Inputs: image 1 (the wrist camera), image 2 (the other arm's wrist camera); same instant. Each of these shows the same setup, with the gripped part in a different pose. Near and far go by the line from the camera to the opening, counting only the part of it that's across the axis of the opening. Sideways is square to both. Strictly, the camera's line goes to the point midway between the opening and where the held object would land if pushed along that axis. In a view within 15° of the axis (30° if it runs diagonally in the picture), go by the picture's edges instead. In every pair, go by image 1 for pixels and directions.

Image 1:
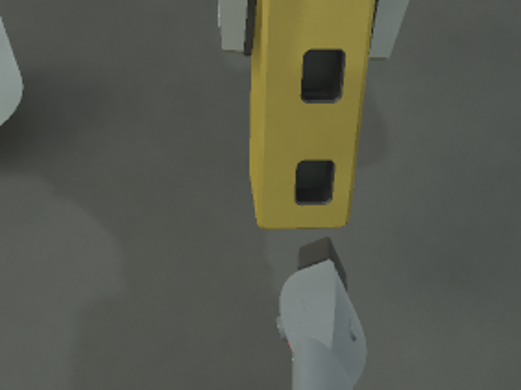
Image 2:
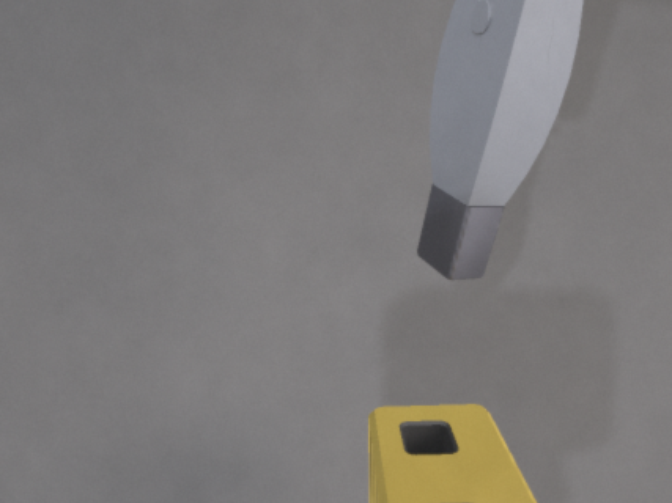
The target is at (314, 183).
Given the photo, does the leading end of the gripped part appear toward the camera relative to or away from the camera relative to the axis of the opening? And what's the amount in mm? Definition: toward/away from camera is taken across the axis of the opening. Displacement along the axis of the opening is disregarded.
away, 1.6 mm

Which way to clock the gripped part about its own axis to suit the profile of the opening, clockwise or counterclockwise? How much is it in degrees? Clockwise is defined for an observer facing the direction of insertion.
clockwise, 26°

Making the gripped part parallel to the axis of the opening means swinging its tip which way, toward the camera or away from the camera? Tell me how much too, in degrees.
toward, 13°

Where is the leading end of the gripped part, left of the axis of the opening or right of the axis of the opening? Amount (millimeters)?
left, 2.9 mm

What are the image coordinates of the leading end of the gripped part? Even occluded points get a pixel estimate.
(322, 261)

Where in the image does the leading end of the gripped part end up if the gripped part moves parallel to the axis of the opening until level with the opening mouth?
(303, 192)

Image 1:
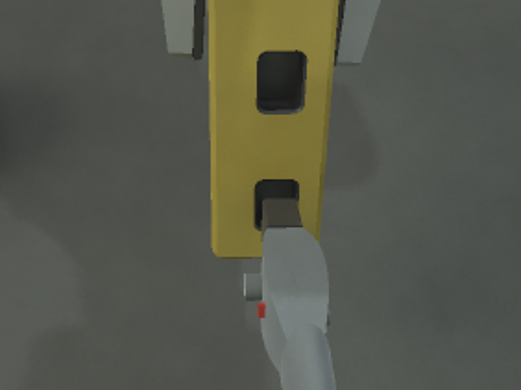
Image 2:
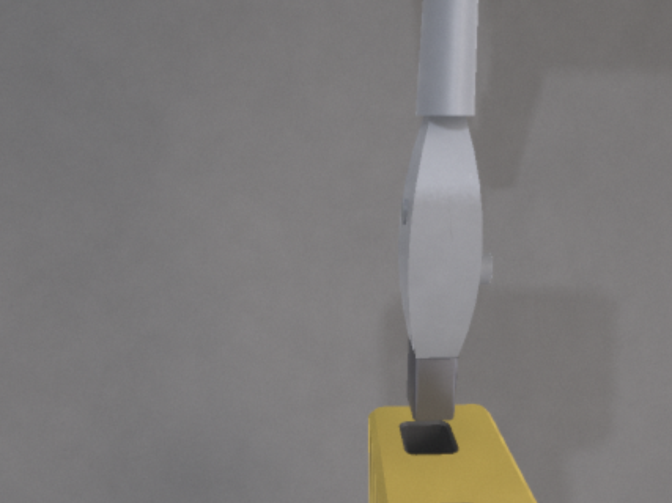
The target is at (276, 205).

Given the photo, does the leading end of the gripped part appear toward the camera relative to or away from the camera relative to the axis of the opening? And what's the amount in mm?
0.0 mm

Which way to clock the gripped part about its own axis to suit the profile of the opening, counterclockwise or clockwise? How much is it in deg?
0°

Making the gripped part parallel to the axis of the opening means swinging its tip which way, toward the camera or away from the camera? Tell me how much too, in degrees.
0°

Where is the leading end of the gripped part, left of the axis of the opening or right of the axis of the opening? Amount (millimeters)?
0.0 mm

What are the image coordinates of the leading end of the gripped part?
(278, 219)

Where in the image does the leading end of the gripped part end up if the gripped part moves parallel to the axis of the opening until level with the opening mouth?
(276, 205)

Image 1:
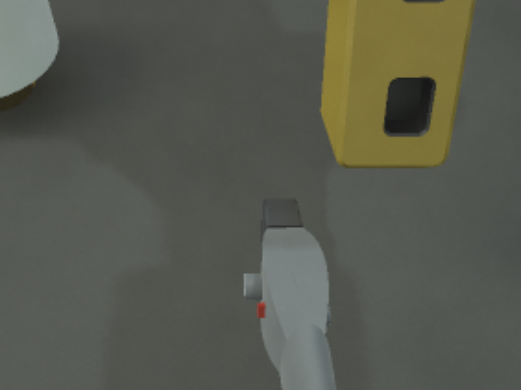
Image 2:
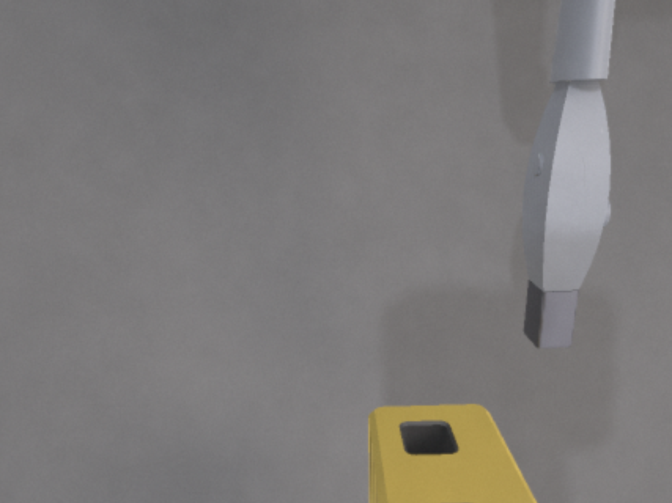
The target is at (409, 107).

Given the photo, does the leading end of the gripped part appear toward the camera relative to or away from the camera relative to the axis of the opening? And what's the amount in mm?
away, 7.9 mm

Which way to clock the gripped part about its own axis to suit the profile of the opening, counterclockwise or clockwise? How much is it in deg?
0°

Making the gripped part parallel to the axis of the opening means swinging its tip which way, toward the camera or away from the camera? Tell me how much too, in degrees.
away, 1°

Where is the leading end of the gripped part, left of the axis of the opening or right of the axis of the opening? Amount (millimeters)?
left, 29.0 mm

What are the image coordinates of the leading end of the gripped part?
(278, 219)

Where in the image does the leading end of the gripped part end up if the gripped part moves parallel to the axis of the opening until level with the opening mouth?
(275, 195)

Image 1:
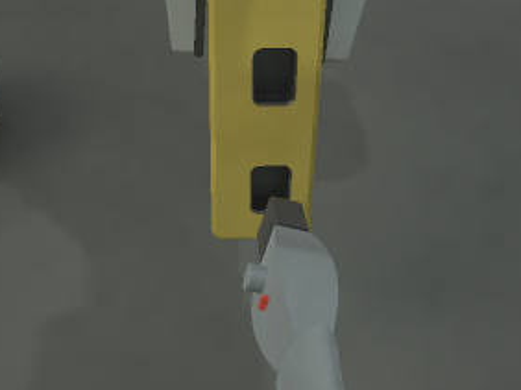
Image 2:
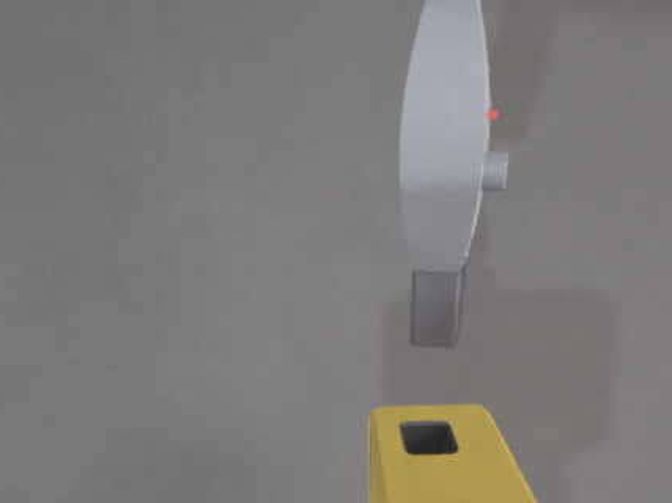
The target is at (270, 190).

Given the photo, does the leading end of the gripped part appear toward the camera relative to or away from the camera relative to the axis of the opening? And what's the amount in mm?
toward, 3.4 mm

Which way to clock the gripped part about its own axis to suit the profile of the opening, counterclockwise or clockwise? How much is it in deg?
counterclockwise, 16°

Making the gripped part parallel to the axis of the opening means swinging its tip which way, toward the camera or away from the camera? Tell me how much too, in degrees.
0°

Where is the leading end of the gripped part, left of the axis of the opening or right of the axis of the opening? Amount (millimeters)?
right, 0.7 mm

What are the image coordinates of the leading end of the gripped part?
(279, 219)

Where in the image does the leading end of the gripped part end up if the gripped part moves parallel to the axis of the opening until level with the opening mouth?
(271, 175)

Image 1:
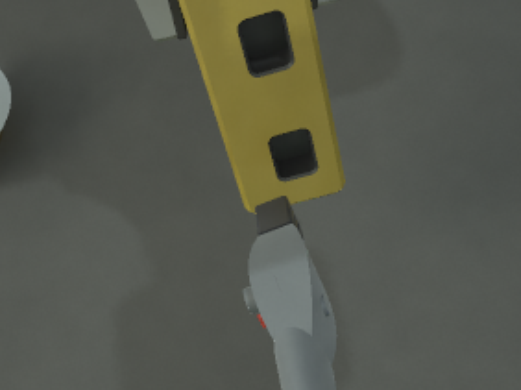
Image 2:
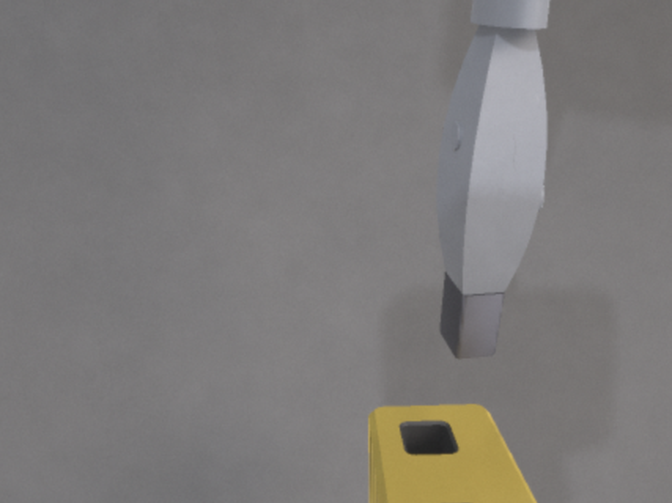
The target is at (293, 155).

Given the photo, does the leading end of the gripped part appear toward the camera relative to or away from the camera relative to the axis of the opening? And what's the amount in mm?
away, 2.9 mm

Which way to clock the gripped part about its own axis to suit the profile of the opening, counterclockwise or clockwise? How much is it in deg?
clockwise, 8°

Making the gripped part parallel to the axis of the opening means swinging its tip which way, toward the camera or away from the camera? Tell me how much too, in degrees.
toward, 9°

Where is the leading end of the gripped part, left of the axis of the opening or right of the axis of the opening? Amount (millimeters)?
left, 5.6 mm

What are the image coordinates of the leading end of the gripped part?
(278, 219)

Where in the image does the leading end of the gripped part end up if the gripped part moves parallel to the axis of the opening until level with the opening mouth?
(268, 174)
